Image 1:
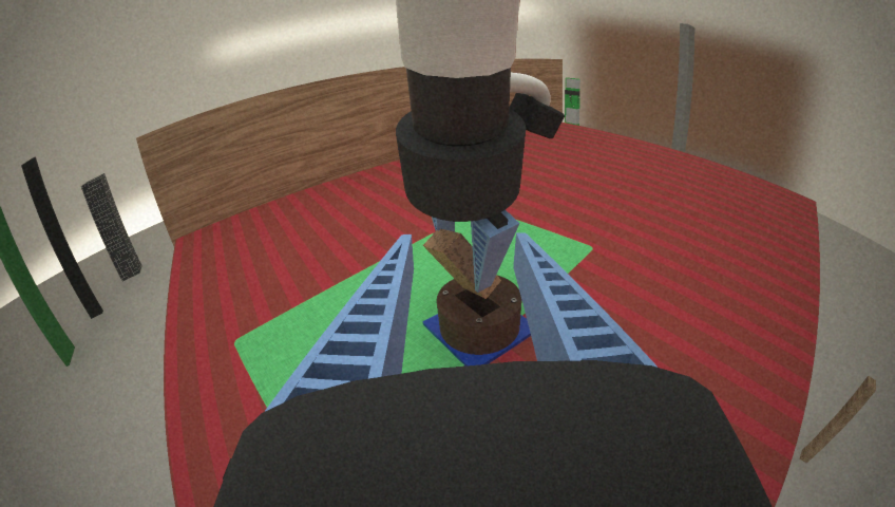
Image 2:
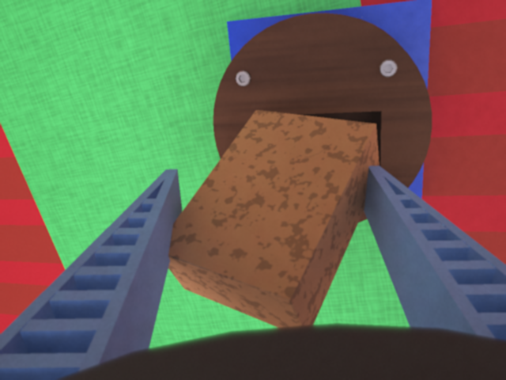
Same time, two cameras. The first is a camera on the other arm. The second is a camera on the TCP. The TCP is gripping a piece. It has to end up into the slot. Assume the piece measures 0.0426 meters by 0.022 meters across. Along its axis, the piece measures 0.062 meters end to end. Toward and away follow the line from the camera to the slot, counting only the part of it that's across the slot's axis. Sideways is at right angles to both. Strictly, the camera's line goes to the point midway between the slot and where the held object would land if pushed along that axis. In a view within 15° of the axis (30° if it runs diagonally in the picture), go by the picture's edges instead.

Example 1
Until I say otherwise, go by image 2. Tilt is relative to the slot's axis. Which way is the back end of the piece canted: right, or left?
It's canted left.
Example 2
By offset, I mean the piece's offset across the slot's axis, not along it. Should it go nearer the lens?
No
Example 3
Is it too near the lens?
Yes
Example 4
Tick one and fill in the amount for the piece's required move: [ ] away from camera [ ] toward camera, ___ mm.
Away from camera, 5.1 mm
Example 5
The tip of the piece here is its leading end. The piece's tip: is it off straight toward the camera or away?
Toward, by 33°.
